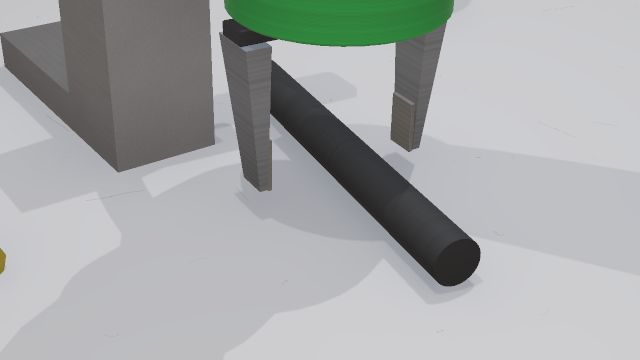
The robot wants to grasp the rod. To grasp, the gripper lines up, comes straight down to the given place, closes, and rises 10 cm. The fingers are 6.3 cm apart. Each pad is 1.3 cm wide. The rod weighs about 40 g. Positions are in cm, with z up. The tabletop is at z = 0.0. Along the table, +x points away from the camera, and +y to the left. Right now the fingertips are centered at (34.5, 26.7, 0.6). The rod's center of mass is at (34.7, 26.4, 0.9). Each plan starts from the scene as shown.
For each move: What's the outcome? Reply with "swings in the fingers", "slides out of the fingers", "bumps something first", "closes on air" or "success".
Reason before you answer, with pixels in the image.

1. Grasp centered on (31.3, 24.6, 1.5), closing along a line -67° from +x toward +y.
Open fingertips: (314, 200) and (468, 169)
Their height above the table: 1.5 cm
Way in: clear.
The fingers overlap it by 0.3 cm from their tips.
They meet a corner or a slope.
That's too steep for friction to hold.
Answer: slides out of the fingers

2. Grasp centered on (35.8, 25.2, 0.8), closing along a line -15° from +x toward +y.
Open fingertips: (353, 180) and (386, 112)
Their height above the table: 0.8 cm
Way in: a finger hits the rod at (370, 161).
Answer: bumps something first

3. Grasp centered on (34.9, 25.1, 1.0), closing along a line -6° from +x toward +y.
Open fingertips: (369, 190) and (378, 117)
Their height above the table: 1.0 cm
Way in: a finger hits the rod at (387, 174).
Answer: bumps something first
